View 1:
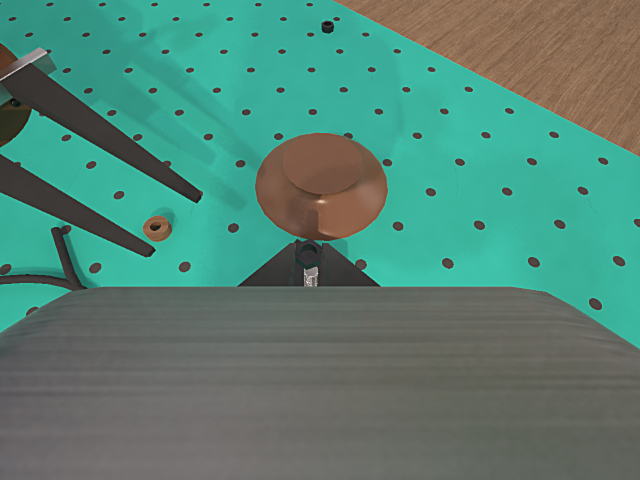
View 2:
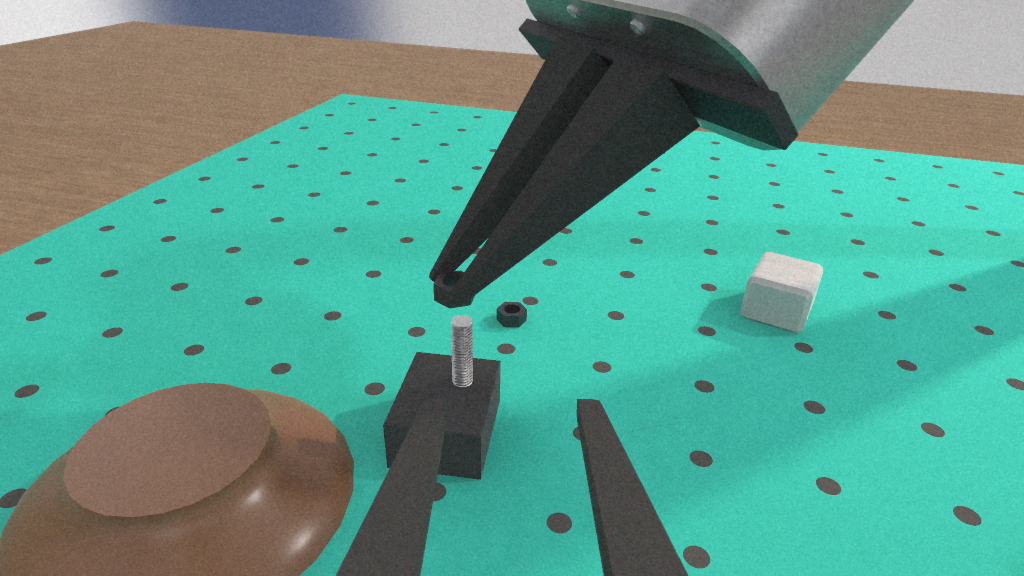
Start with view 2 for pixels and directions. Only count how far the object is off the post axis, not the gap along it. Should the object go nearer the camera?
No
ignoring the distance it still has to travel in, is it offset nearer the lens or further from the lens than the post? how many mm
nearer the lens, 2 mm
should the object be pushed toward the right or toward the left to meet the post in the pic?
toward the right
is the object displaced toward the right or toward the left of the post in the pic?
toward the left
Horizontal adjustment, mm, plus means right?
2 mm
